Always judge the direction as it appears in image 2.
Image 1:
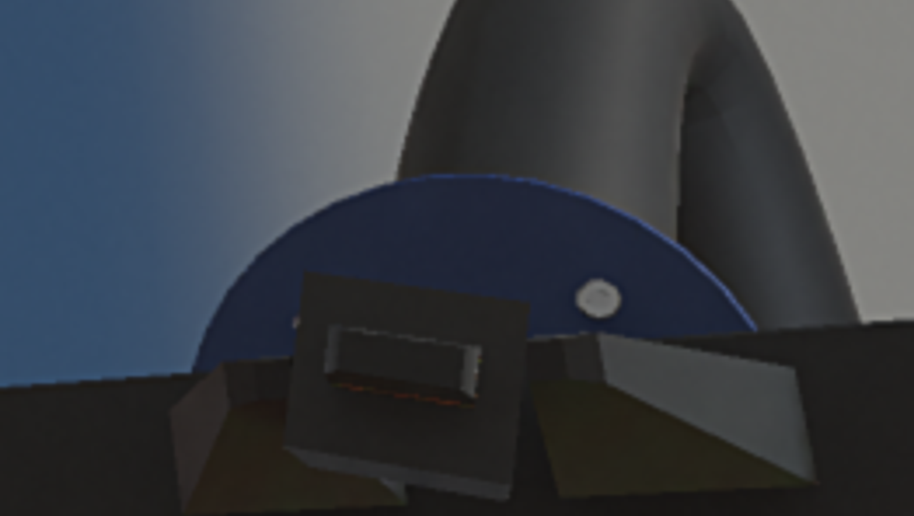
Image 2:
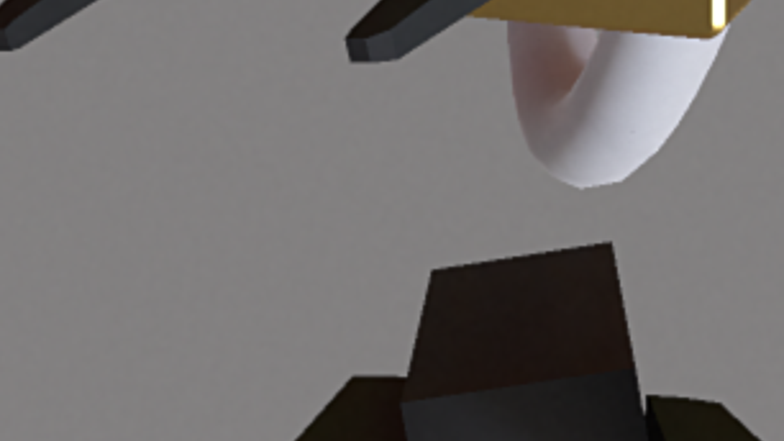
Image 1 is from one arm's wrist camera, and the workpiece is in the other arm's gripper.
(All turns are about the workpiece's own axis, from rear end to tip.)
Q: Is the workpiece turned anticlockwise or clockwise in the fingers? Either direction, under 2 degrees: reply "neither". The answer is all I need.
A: anticlockwise
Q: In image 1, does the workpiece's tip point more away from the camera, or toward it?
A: toward
